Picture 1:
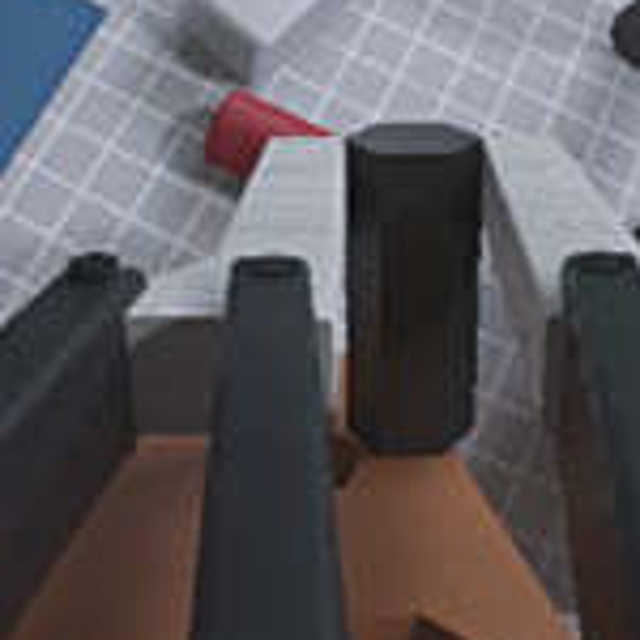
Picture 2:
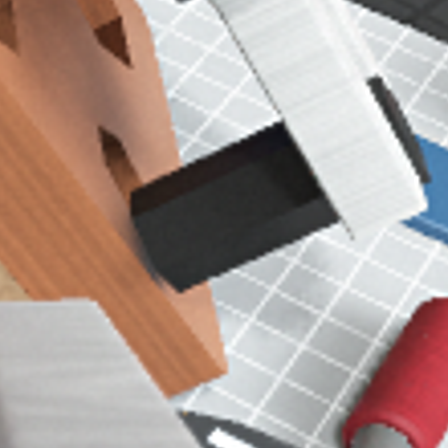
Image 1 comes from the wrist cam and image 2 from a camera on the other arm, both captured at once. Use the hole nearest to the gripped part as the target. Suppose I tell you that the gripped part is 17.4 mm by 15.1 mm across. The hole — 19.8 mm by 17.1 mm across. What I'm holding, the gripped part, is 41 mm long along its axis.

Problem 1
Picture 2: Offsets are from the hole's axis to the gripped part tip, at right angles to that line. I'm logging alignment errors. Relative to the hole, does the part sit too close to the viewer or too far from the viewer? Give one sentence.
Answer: It sits too close to the viewer.
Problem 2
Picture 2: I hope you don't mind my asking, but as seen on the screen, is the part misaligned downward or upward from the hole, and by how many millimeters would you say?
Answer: Downward, 11 mm
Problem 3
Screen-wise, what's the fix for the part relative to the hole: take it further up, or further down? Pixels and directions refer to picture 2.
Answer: Take it further up on the screen.
